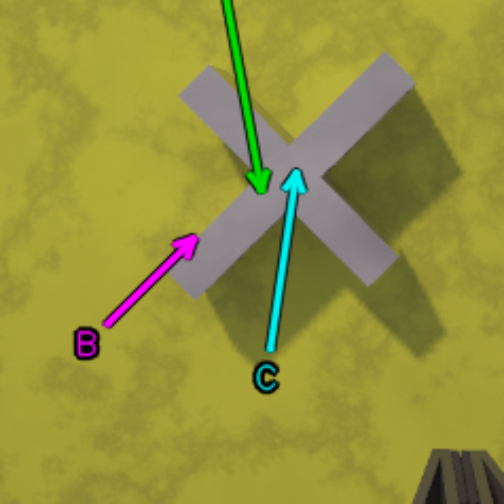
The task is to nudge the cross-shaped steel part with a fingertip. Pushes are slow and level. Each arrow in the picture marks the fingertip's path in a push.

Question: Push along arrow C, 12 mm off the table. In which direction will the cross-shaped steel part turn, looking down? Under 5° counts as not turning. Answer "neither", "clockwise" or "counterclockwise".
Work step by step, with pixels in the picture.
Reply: The push goes from [270, 349] to [296, 172].
In the picture, it goes mostly up.
The center of mass is at [294, 174].
The push's line passes through the center of mass.
Pushing up, through the center of mass, slides it with almost no turn.
Answer: neither
